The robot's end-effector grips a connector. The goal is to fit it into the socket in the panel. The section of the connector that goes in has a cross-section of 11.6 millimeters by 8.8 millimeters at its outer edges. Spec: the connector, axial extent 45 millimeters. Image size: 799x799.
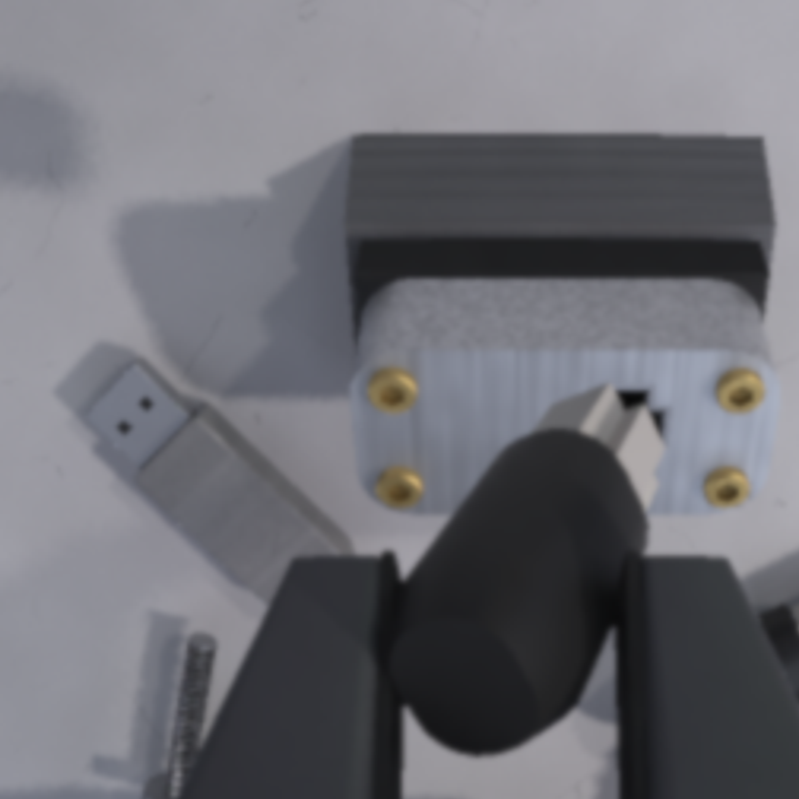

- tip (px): (606, 443)
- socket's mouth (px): (619, 427)
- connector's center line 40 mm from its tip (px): (483, 655)
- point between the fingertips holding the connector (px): (510, 578)
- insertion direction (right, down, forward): [0.00, -0.65, 0.76]
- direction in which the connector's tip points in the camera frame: [0.29, -0.40, 0.87]
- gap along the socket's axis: 26 mm
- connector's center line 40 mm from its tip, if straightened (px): (633, 771)
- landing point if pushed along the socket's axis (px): (592, 298)

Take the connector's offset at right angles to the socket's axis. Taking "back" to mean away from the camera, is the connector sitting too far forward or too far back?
too far forward

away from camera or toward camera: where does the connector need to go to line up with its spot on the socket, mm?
away from camera, 20 mm

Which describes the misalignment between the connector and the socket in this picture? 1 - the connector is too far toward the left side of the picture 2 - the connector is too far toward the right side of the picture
1

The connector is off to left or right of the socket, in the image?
Left

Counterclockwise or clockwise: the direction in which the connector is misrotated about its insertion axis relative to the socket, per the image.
counterclockwise

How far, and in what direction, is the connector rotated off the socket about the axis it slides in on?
29.6 degrees counterclockwise

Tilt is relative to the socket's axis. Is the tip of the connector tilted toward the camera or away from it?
away

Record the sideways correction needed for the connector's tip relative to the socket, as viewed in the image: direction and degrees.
Left, 14.7°
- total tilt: 22.7°
